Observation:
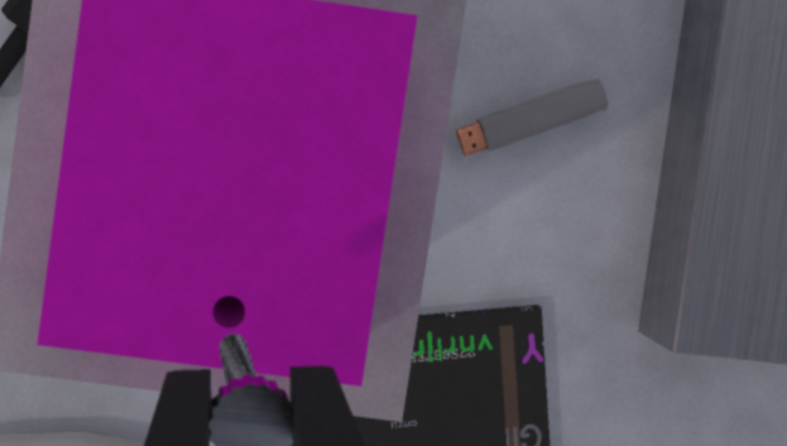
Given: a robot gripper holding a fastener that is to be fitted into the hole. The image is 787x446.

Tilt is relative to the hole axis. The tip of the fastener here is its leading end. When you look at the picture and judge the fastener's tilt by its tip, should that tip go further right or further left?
The tip should go further right.
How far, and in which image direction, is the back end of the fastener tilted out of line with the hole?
4.4° to the right
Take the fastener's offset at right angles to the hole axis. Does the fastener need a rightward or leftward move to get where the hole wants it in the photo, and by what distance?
Leftward, 0.7 mm
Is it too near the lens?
No
